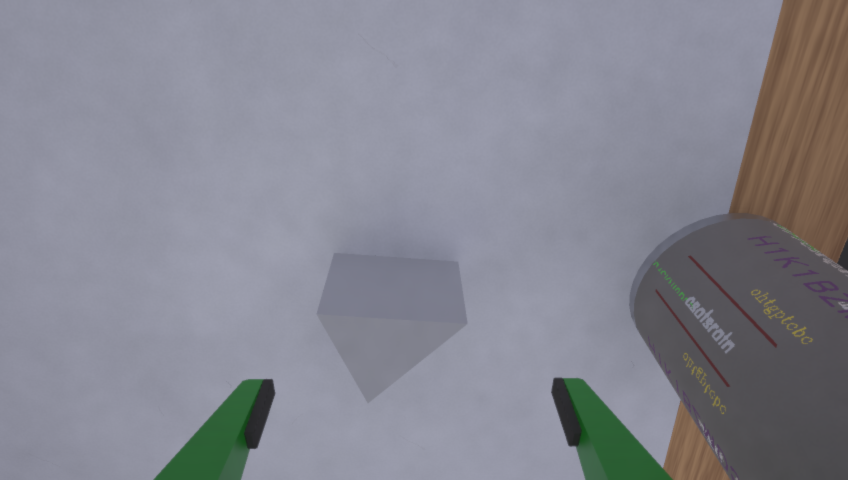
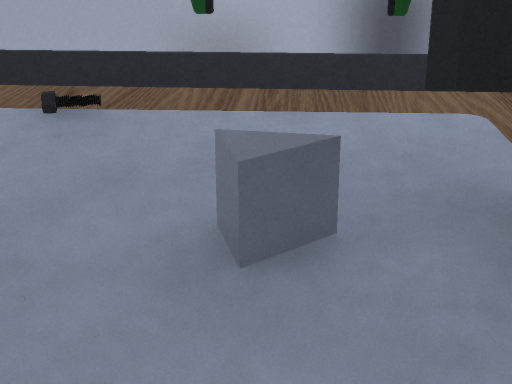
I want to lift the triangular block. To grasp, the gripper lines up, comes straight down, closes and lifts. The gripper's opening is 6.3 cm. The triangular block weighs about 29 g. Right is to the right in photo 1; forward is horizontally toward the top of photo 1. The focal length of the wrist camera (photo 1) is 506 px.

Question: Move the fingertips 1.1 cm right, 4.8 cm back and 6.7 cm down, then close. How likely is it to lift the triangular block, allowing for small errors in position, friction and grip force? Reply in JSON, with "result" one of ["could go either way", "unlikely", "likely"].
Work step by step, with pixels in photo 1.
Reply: Open fingertips: [362, 354] and [524, 353]
Their height above the table: 1.3 cm
Way in: clear.
The fingers overlap it by 2.6 cm from their tips.
They only catch its edge, so the first finger pushes it aside.
Answer: {"result": "unlikely"}

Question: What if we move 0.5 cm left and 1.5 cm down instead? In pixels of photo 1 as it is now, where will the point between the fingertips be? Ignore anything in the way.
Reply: [393, 343]

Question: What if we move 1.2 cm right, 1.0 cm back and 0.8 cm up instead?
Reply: [467, 443]

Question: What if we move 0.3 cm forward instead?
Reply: [413, 376]

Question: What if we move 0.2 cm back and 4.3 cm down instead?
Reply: [414, 288]

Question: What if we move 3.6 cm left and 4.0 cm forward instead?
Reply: [219, 229]

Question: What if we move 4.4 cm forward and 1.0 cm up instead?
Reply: [411, 229]
